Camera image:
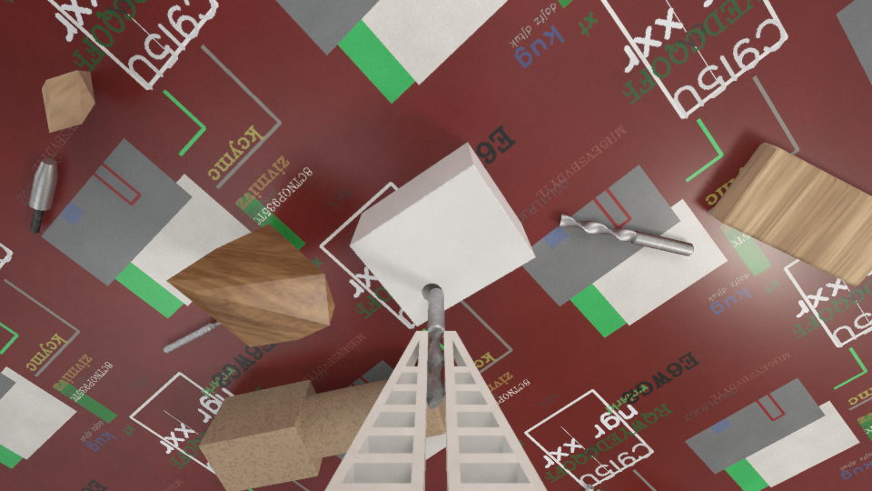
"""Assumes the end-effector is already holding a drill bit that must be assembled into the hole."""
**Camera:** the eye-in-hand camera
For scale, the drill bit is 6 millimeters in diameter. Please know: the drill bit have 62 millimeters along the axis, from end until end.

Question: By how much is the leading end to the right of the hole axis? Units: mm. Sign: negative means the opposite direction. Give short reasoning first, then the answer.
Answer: Leading end at [436, 294], hole at [431, 292]
Gap along the axis ≈ 2.4 mm
Pushed straight in, it lands at [436, 291]
Its miss has a component of 4.3 px to the right
Scale that way ≈ 2.54 px/mm
Offset = 4.3 / 2.54 = 1.7 mm
Answer: 1.7

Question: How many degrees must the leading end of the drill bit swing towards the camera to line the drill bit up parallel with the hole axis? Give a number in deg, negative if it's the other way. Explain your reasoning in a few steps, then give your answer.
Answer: If it were straight, the drill bit would be seen about 30° from end-on
It's seen about 28° from end-on
Its tail end leans 30 - 28 = 2° nearer to the camera, so its leading end points further from the camera
Answer: 2

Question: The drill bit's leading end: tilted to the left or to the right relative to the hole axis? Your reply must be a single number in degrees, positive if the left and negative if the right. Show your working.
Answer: Leading end at [436, 294]
50 mm back along its center line: [436, 374]
If it were straight, that would be at [436, 380]
The difference has a component of 0.3 px to the left
At about 3.39 px/mm, that's 0.3 / 3.39 = 0.1 mm
Its tail end leans asin(0.1 / 50) = 0° that way
Answer: 0
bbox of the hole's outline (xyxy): [421, 283, 442, 301]
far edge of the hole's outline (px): [431, 301]
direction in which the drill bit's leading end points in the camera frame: [0.00, -0.38, 0.92]
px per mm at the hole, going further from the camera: 2.2
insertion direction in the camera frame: [0.00, -0.42, 0.91]
